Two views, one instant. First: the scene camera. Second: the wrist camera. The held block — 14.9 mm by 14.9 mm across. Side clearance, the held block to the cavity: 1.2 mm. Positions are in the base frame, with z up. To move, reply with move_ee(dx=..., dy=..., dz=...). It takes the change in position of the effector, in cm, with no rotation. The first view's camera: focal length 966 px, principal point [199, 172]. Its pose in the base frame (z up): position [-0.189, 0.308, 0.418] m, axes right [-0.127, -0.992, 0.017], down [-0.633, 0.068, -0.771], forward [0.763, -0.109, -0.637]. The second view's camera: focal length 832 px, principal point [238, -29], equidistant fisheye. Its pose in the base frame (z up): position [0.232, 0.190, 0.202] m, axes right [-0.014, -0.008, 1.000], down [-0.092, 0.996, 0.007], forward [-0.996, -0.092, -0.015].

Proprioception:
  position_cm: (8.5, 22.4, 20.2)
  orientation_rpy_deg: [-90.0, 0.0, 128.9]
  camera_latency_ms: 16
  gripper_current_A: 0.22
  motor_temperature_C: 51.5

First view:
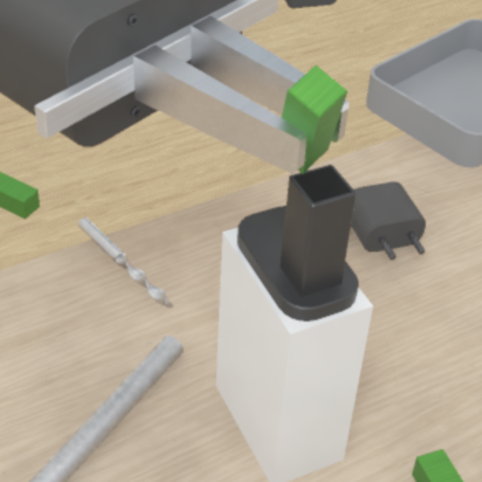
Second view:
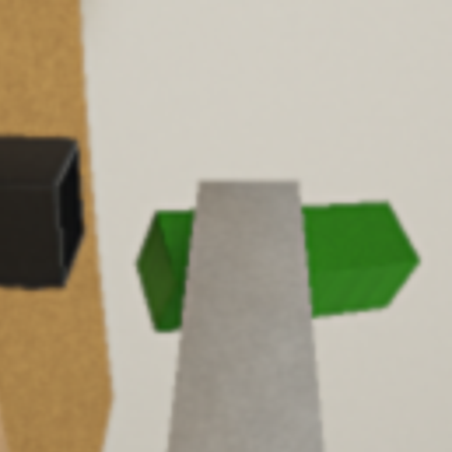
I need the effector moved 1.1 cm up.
move_ee(dx=0.0, dy=0.0, dz=1.1)
